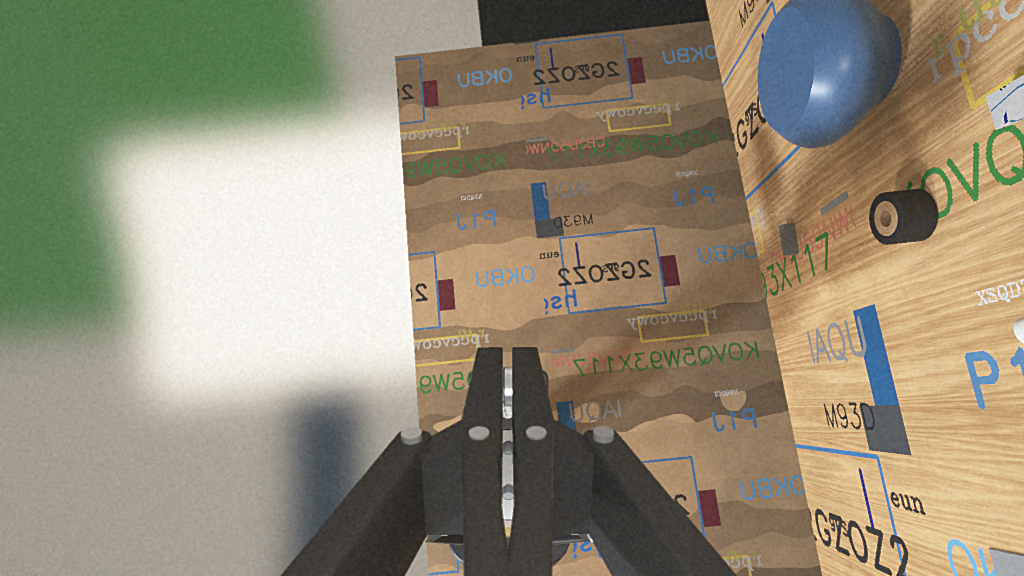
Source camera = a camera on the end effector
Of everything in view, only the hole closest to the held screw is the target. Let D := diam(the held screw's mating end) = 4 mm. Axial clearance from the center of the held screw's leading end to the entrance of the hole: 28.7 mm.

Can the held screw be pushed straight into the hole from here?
No. Shift the held screw 4.3 mm down in the image. Then push it straight in.
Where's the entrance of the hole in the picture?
(508, 447)
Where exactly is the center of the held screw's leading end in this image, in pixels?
(507, 413)
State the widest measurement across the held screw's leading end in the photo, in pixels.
11 px
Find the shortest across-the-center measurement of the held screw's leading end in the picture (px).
11 px
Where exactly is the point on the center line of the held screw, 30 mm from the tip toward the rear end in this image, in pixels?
(507, 382)
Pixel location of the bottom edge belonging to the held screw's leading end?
(507, 418)
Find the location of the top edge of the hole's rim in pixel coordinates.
(508, 440)
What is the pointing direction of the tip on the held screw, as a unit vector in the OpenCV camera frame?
[-0.01, 0.50, 0.86]
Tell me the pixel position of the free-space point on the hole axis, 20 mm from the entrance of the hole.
(508, 432)
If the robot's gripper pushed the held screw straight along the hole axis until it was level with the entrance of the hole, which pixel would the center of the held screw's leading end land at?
(507, 436)
